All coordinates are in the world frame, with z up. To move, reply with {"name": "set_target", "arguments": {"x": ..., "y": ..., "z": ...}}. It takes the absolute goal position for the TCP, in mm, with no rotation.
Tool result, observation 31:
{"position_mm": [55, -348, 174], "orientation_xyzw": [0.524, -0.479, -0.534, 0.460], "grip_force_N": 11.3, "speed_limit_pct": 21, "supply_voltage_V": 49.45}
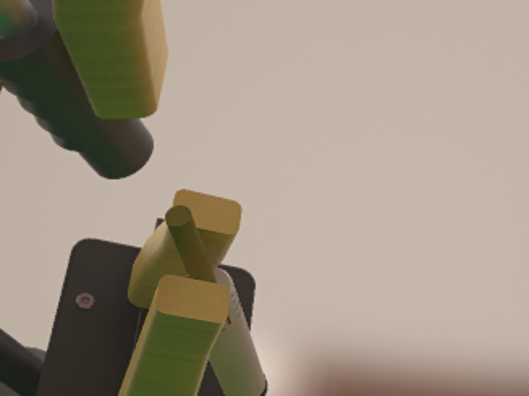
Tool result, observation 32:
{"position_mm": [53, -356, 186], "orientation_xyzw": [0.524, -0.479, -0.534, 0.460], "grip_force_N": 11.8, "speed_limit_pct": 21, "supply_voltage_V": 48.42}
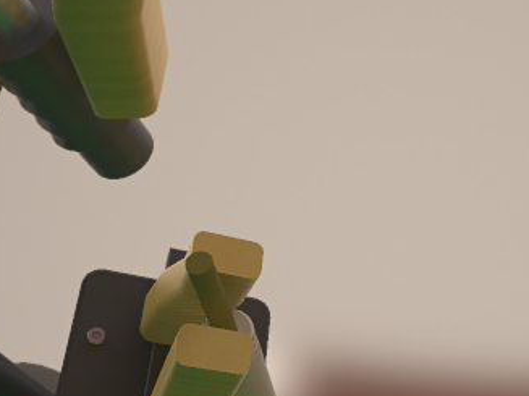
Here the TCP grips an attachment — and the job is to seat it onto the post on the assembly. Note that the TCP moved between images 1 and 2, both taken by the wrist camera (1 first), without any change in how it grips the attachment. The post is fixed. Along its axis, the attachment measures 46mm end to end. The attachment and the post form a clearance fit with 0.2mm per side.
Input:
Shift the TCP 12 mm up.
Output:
{"name": "set_target", "arguments": {"x": 53, "y": -356, "z": 198}}

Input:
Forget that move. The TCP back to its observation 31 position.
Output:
{"name": "set_target", "arguments": {"x": 55, "y": -348, "z": 174}}
